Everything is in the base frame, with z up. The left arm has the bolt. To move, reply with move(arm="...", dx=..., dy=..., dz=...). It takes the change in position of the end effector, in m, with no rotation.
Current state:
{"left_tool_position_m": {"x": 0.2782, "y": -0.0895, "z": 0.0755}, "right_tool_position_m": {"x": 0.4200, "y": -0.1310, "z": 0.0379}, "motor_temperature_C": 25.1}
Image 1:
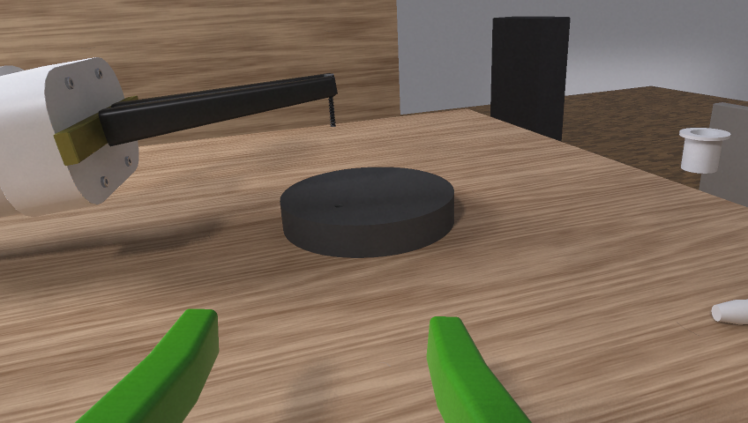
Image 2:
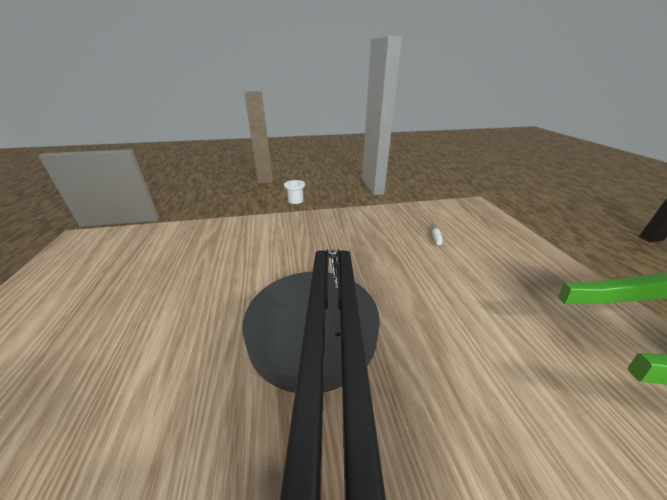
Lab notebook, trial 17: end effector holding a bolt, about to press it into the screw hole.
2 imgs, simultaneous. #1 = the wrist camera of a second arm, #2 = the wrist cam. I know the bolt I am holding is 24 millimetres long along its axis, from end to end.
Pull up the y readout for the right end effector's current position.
-0.1310

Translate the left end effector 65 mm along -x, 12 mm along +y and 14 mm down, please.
move(arm="left", dx=-0.0650, dy=0.0120, dz=-0.0140)
